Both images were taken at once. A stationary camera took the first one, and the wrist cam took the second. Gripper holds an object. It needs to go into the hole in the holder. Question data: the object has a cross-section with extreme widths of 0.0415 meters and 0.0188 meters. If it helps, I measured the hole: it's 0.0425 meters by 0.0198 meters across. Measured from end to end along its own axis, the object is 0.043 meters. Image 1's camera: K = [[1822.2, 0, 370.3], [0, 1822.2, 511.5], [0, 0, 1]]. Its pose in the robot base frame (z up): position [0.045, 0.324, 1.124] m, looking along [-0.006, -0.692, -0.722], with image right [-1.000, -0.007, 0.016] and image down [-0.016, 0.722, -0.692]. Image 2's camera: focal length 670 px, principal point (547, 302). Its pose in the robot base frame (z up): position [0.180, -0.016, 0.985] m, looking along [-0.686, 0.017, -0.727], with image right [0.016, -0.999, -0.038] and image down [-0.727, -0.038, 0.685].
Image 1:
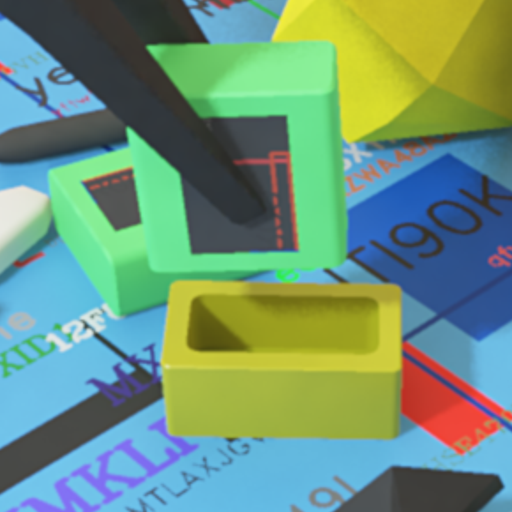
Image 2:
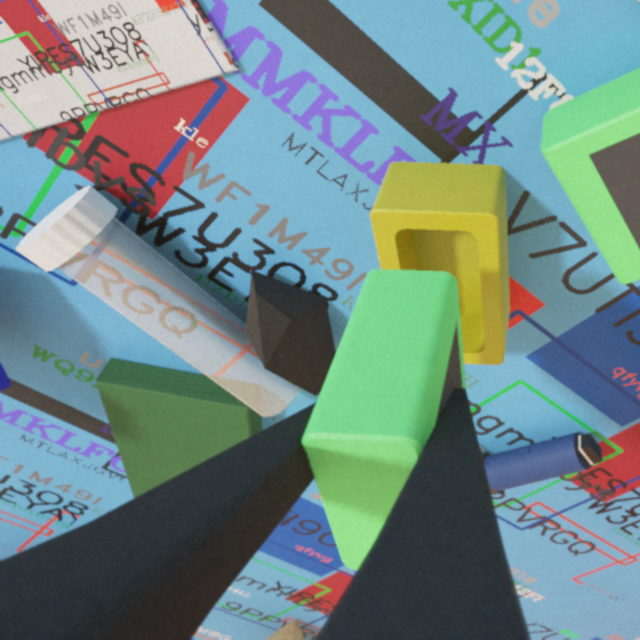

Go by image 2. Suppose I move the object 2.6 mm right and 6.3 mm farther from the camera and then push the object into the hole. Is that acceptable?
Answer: No. Swing the object's back end 3 deg farther from the camera, pivoting on its leading end. Then make that move, and slide it straight in.
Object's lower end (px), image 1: (249, 244)
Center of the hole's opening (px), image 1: (283, 323)
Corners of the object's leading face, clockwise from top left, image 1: (159, 222), (344, 217), (343, 267), (152, 273)
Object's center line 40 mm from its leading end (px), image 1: (231, 82)
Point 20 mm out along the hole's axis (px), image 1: (282, 252)
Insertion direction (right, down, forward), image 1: [-0.02, 0.69, 0.72]
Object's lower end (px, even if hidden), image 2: (421, 342)
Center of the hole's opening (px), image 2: (443, 296)
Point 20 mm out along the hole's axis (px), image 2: (430, 354)
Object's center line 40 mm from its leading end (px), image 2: (381, 496)
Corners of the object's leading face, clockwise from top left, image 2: (368, 269), (454, 272), (465, 403), (393, 400)
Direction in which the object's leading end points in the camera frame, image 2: [0.03, -0.64, 0.77]
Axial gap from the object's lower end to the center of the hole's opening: 22.6 mm
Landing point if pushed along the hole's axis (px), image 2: (437, 276)
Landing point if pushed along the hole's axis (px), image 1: (253, 325)
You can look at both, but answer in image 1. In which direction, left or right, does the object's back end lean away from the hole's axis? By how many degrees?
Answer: Left, 3 deg
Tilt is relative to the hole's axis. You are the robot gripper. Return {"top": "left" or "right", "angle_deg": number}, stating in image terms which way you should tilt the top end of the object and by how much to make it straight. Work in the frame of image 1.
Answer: {"top": "right", "angle_deg": 3}
